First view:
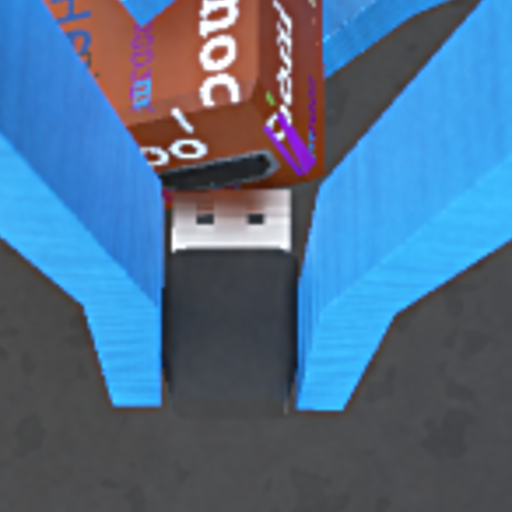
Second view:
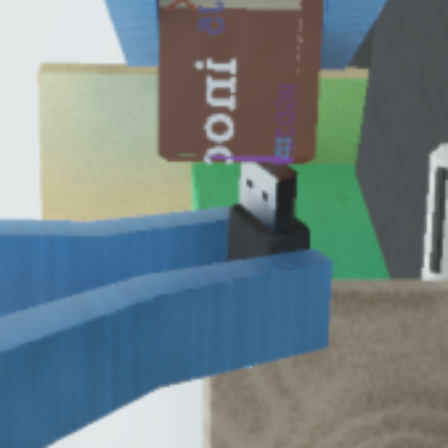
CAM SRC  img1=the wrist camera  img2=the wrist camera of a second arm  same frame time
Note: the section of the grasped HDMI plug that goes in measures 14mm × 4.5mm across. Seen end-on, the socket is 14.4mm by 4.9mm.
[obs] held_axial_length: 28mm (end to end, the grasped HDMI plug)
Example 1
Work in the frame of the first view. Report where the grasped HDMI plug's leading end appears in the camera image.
(231, 197)

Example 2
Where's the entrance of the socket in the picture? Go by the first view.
(216, 173)

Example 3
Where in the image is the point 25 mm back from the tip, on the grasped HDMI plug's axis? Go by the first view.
(229, 386)

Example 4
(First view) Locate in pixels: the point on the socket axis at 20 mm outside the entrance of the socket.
(214, 323)

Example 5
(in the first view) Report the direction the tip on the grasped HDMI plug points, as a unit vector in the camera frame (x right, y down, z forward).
[0.02, -0.94, 0.33]

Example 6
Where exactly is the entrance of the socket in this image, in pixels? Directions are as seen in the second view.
(259, 145)

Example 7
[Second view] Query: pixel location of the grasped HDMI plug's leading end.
(271, 163)

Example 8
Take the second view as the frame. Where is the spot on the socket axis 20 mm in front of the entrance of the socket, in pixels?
(255, 263)

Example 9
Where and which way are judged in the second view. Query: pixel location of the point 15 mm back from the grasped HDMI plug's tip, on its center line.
(267, 252)

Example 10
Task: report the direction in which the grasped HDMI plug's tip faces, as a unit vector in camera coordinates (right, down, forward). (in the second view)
[0.03, -0.97, -0.24]

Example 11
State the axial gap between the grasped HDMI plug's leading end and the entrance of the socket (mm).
2.5 mm

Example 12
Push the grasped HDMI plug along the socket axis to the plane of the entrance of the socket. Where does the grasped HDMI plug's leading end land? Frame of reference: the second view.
(272, 147)

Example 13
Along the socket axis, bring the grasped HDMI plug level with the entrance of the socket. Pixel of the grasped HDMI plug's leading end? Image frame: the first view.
(231, 178)

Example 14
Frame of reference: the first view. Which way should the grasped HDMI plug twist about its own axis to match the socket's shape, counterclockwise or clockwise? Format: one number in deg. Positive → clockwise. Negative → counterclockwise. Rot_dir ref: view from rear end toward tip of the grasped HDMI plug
-20.2

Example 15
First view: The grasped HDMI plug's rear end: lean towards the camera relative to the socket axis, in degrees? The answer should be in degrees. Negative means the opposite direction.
0.4
